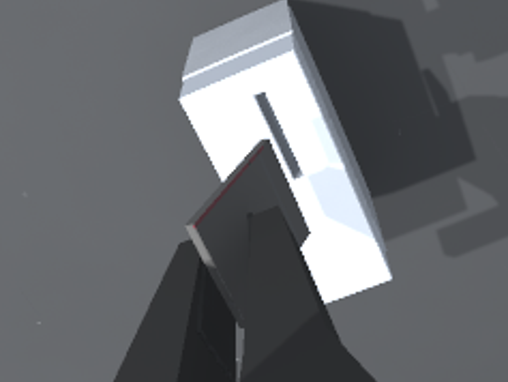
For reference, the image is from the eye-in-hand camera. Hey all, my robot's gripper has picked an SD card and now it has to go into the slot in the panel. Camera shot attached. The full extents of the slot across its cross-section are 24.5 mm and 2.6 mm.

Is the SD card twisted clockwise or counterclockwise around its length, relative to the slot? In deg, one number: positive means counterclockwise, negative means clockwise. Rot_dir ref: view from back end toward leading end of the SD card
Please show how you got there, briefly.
Across its leading end, its midline runs from (265, 138) to (307, 232)
Matched to the slot, that would run from (265, 138) to (307, 232)
So it's rolled about 0°
=> 0
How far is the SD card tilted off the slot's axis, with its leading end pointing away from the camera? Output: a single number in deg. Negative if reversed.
-5
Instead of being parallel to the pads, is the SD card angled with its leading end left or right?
right
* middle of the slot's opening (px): (280, 137)
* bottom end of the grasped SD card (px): (286, 186)
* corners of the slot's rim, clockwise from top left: (254, 96), (264, 91), (304, 176), (294, 180)
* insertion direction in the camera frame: [-0.02, -0.46, 0.89]
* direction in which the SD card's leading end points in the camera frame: [0.41, -0.51, 0.76]
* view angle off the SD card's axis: 41°
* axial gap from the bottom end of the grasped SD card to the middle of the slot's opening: 22.2 mm
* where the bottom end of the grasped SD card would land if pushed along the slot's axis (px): (282, 143)
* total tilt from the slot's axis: 26°
